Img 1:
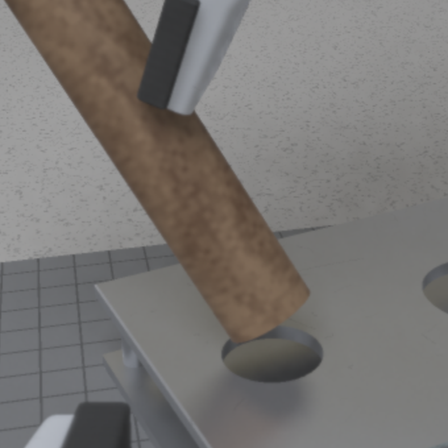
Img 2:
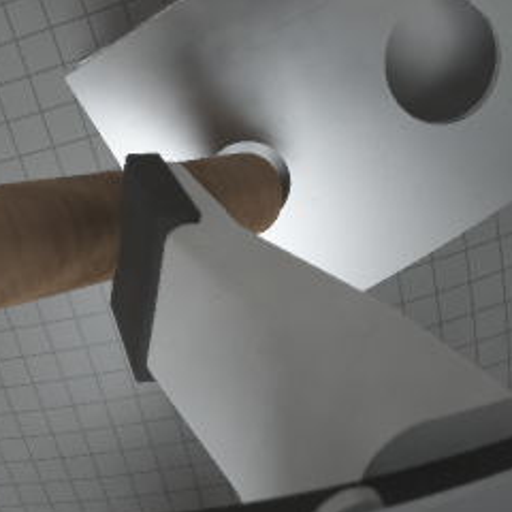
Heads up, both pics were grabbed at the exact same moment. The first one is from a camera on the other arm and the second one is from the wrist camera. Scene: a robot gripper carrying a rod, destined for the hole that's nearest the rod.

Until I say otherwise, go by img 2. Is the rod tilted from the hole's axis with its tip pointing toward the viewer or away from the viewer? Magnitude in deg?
14° away
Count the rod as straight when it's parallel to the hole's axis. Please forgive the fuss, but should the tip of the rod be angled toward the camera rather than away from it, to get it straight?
Yes
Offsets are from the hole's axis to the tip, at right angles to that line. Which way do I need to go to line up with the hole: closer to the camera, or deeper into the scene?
Deeper into the scene.
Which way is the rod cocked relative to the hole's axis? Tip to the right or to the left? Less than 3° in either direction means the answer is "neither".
Right
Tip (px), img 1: [270, 315]
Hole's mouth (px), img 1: [272, 352]
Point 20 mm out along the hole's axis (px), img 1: [270, 255]
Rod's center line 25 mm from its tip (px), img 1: [193, 197]
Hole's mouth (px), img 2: [246, 185]
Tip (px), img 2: [246, 194]
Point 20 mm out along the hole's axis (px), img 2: [248, 221]
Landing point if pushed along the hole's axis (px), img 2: [245, 182]
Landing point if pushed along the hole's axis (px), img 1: [271, 350]
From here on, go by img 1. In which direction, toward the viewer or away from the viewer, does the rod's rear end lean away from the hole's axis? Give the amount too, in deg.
14° away
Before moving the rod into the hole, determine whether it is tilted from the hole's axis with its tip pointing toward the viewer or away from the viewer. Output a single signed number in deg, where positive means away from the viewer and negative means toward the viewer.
-14
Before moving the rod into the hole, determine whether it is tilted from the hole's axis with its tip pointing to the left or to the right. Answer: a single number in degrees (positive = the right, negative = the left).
31
